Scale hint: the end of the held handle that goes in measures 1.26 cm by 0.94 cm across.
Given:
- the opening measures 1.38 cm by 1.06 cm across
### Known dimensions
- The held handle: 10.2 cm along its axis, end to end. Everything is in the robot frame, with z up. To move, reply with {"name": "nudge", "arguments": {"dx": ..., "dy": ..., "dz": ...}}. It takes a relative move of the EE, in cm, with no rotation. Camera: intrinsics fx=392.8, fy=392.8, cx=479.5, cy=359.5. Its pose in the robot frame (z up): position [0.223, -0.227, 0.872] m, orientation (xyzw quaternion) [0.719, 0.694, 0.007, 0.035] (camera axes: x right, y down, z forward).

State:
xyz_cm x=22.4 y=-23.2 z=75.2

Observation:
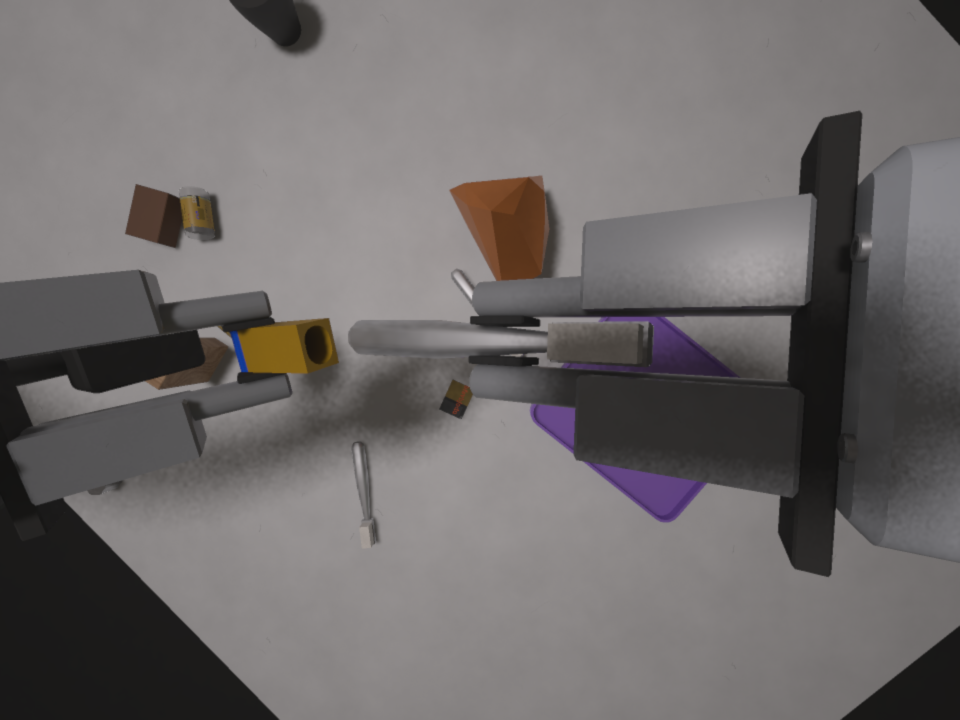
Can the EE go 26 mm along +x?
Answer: {"name": "nudge", "arguments": {"dx": 2.6, "dy": 0.0, "dz": 0.0}}
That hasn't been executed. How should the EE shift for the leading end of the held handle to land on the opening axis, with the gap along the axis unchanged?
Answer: {"name": "nudge", "arguments": {"dx": 0.2, "dy": -0.6, "dz": 1.1}}
